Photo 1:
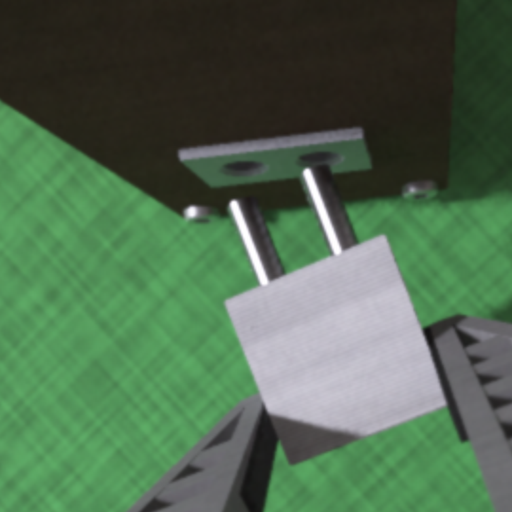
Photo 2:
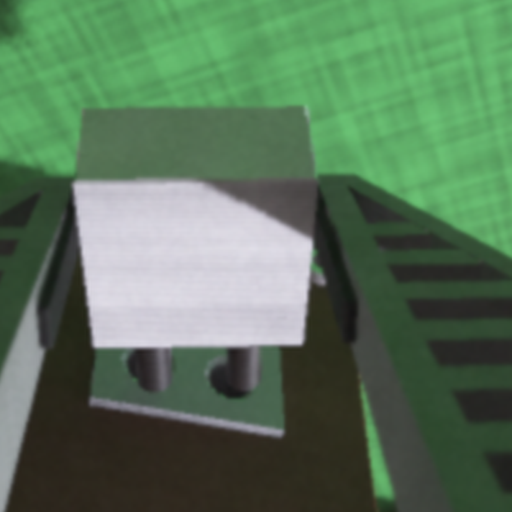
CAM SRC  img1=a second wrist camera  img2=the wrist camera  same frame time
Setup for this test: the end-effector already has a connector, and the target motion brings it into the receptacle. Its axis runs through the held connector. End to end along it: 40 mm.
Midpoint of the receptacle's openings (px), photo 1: (281, 164)
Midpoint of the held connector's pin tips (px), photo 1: (278, 187)
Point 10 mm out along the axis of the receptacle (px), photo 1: (287, 229)
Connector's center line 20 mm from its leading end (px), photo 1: (326, 312)
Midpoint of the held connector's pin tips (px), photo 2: (199, 377)
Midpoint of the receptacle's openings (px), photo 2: (190, 370)
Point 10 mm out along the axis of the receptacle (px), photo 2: (210, 325)
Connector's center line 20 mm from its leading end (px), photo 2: (197, 272)
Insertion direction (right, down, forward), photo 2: [-0.29, 0.67, 0.69]
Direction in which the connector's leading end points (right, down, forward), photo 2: [-0.02, 0.70, 0.71]
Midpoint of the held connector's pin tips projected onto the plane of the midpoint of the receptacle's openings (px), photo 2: (189, 399)
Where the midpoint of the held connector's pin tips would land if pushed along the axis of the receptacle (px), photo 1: (274, 154)
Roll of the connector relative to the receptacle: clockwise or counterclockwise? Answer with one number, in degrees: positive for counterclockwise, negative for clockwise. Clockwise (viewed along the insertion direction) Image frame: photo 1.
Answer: +1
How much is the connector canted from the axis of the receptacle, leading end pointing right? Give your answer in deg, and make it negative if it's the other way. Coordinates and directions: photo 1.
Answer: -16
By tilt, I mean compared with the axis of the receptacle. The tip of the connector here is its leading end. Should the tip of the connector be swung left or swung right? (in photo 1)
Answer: It should be swung right.
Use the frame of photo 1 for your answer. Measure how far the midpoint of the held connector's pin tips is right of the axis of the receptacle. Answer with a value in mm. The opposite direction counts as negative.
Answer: -0.9
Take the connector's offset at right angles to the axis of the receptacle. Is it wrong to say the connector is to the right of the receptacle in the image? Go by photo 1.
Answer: Yes
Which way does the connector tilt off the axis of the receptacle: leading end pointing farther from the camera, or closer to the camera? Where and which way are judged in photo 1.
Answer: Farther
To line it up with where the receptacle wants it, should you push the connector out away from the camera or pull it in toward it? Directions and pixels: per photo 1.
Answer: Push out
